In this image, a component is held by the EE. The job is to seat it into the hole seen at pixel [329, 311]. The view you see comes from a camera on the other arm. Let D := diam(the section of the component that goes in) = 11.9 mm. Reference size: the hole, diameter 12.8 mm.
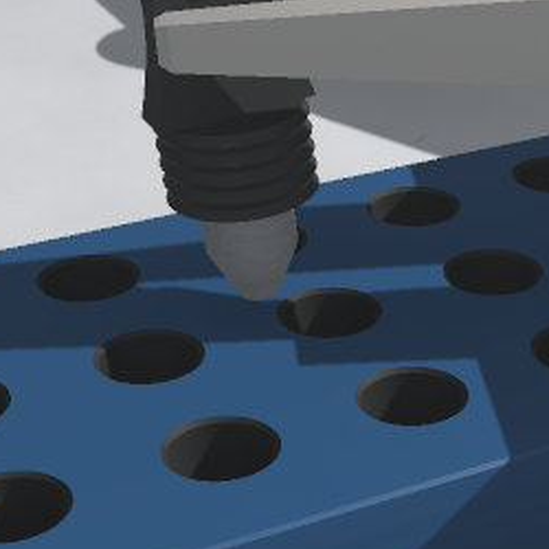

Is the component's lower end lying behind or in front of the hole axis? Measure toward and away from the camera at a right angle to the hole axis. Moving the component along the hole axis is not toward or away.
Behind
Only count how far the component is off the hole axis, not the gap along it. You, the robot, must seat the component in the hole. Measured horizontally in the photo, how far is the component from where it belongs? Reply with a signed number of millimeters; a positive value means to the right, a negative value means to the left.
-9 mm
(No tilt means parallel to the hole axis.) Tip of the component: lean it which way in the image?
Left
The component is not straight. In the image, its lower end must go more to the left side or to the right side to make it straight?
left
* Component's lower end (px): (259, 291)
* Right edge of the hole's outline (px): (377, 309)
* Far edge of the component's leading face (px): (259, 282)
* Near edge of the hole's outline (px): (331, 335)
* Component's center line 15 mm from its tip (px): (242, 182)
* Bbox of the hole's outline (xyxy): [280, 289, 377, 335]
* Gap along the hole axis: 2 mm
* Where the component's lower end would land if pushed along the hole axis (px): (261, 305)
